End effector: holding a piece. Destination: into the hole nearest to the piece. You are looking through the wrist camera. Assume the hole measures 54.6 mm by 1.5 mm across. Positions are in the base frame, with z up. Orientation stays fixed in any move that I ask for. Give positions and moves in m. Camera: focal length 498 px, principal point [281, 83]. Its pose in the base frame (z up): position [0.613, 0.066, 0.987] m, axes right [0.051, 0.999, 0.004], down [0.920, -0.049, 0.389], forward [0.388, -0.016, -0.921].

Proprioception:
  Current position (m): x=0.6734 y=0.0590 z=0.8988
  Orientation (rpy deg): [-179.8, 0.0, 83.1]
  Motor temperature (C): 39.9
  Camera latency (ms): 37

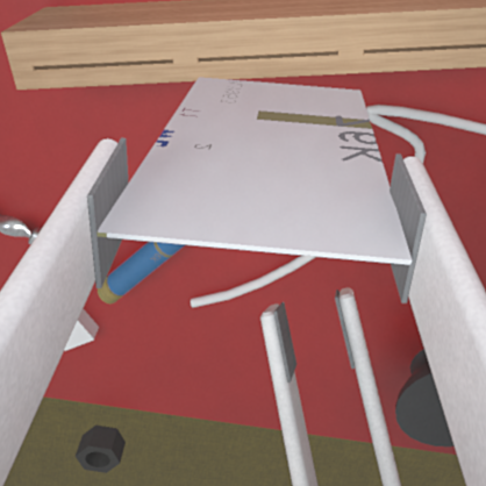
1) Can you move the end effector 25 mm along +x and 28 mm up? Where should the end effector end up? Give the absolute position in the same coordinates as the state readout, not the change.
x=0.6984 y=0.0590 z=0.9268
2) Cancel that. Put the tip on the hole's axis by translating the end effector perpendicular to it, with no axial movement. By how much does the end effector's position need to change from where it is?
x=0.0004 y=-0.0043 z=0.0000
